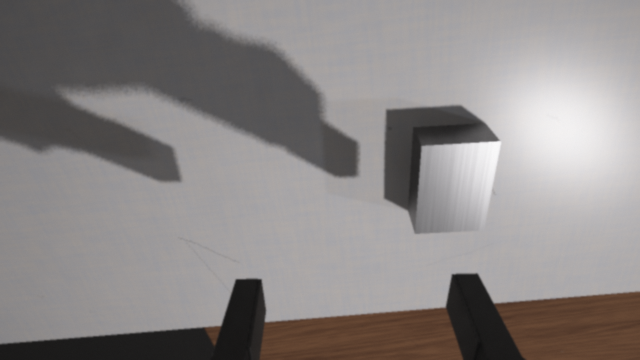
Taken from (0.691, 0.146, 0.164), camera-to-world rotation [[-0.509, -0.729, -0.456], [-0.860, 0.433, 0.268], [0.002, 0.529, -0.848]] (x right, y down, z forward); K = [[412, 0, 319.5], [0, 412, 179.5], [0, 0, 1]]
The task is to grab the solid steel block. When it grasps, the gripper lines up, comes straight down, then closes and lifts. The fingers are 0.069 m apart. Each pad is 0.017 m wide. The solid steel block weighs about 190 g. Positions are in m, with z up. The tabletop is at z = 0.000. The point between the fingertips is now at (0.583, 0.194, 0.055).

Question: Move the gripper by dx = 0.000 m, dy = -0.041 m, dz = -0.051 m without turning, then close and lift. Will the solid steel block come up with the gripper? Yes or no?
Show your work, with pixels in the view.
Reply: Open fingertips: (350, 177) and (503, 173)
Their height above the table: 0.005 m
Way in: clear.
The fingers overlap it by 0.013 m from their tips.
Width at the pads: 0.030 m
Once gripped, the pads press on it head-on.
Weight: about 190 g
Center of mass: (449, 180), 0.000 m horizontally from the middle of where it's gripped
The pads can hold that.
Answer: Yes

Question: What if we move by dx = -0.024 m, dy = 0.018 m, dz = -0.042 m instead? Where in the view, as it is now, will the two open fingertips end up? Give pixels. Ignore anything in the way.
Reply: (270, 272) and (408, 268)

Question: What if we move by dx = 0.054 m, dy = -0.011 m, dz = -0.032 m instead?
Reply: (215, 132) and (400, 126)
